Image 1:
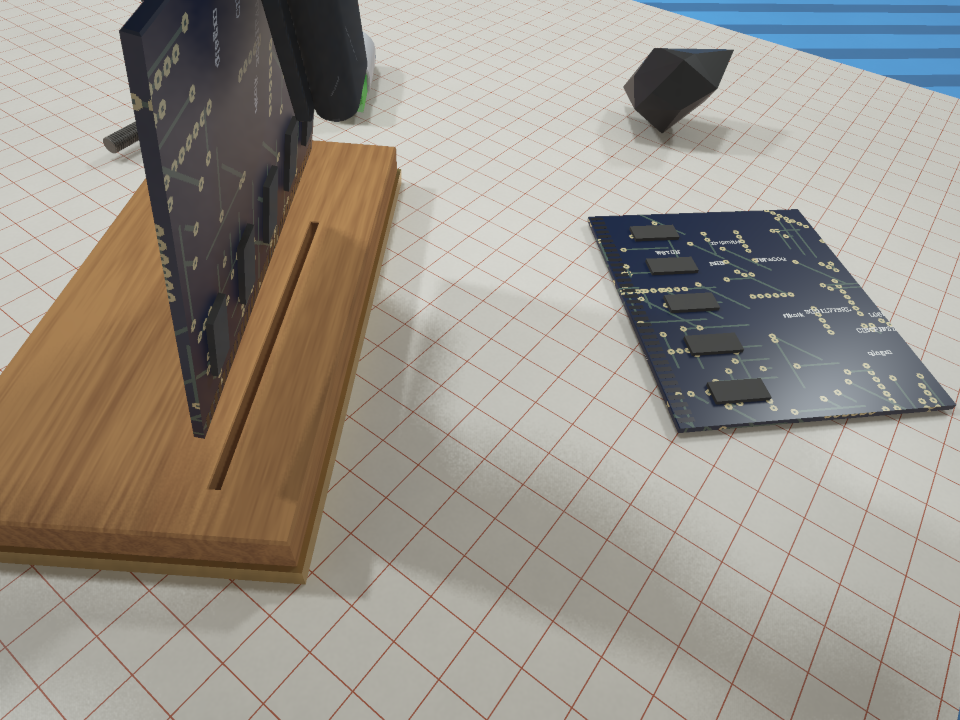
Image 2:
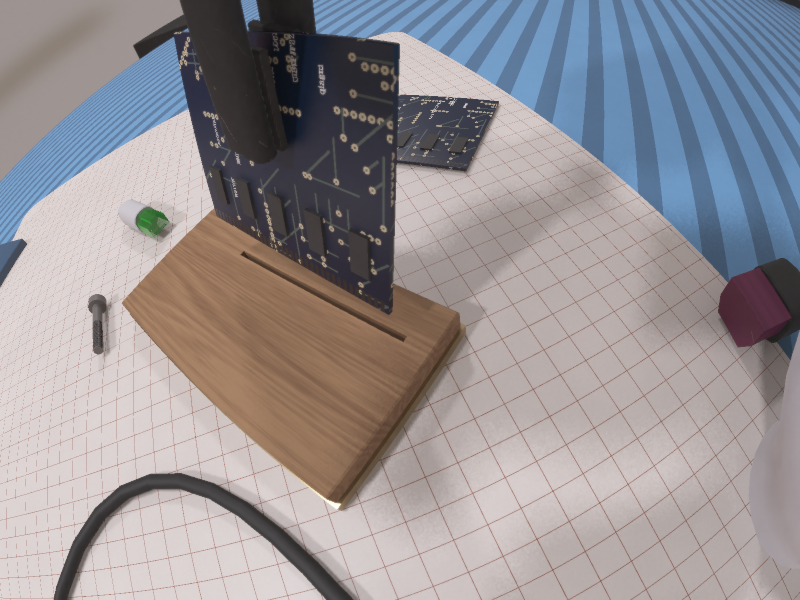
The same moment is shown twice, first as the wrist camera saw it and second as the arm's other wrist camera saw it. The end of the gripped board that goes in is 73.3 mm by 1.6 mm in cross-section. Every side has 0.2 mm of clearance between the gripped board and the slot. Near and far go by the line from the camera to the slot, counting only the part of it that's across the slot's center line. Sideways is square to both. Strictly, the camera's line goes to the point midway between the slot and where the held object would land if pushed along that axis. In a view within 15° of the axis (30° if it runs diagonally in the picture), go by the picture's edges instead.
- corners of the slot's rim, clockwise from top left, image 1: (309, 224), (317, 224), (222, 483), (210, 482)
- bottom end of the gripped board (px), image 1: (263, 267)
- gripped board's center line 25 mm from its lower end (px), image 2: (275, 182)

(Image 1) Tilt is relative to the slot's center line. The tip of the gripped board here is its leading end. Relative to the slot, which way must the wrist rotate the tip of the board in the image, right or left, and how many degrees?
Right, 9 degrees

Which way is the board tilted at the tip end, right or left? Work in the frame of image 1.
Left
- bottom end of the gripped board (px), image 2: (288, 256)
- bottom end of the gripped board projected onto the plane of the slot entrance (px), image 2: (305, 286)
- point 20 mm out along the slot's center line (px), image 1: (254, 250)
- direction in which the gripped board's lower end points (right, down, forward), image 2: [-0.02, 0.69, 0.72]
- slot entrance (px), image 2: (309, 288)
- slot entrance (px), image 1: (274, 329)

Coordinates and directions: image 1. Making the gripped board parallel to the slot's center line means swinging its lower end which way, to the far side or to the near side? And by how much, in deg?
10° to the near side
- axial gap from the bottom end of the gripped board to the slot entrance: 14.7 mm

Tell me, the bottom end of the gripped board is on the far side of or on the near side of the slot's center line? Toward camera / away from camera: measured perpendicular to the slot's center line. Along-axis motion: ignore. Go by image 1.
far side
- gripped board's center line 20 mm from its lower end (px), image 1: (263, 183)
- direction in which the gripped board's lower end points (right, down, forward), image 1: [-0.26, 0.57, 0.78]
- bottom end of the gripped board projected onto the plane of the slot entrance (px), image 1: (277, 323)
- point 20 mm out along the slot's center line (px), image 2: (285, 246)
